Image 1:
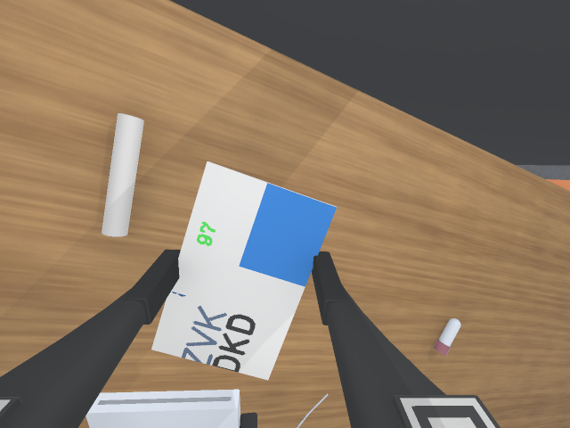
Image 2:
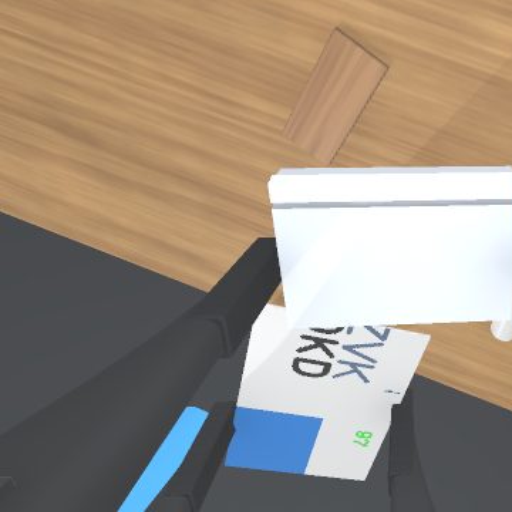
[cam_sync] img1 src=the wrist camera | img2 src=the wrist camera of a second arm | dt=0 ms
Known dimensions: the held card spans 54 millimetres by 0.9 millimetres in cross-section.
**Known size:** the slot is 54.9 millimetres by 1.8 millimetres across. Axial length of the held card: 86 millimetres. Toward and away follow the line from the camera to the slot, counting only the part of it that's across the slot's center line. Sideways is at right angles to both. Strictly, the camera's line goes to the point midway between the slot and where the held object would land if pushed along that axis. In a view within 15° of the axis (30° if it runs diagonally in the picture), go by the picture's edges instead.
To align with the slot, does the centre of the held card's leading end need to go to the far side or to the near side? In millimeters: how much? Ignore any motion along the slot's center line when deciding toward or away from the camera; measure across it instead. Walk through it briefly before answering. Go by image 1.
Image 1: tip at [211, 364], slot at [165, 400]
Image 2: tip at [348, 319], slot at [402, 314]
Let g be the gap along the axis, d the offset away from image 1's camera, and s the offset to the right in image 1
s ≈ 19.8 mm
In image 1 it looks 5.1 mm out along the axis: 0.63 g + 0.77 d - 0.09 s = 5.1
In image 2 it looks 0.3 mm out along the axis: 0.79 g - 0.55 d - 0.28 s = 0.3
Solving: g = 8.7 mm, d = 1.8 mm
Final answer: Near side, 1.8 mm

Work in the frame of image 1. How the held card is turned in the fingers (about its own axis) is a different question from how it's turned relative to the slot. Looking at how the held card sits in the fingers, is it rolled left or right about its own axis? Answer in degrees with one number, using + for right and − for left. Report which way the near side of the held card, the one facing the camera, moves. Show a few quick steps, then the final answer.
Across its tip, its midline runs from [154, 350] to [265, 379]
Square in the fingers, that would run from [155, 349] to [265, 380]
So it's rolled about 1° right
Final answer: 1

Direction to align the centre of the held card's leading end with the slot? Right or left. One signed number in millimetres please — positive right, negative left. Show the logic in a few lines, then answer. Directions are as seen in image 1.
Tip at [211, 364], slot at [165, 400]
Gap along the axis ≈ 8.6 mm
Pushed straight in, it lands at [212, 378]
Its miss has a component of 50.6 px right
Scale that way ≈ 2.55 px/mm
Offset = 50.6 / 2.55 = 19.8 mm
Final answer: -19.8

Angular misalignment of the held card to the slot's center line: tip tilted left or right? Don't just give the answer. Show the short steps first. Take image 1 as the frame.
Tip at [211, 364]
50 mm back along its center line: [245, 266]
If it were straight, that would be at [202, 267]
The difference has a component of 43.4 px right
At about 2.53 px/mm, that's 43.4 / 2.53 = 17.2 mm
Its rear end leans asin(17.2 / 50) = 20° that way, so its tip points left
Final answer: Left
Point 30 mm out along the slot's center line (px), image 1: [155, 345]
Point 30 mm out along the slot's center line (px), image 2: [405, 395]
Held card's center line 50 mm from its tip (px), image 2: [315, 417]
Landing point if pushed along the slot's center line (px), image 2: [346, 296]
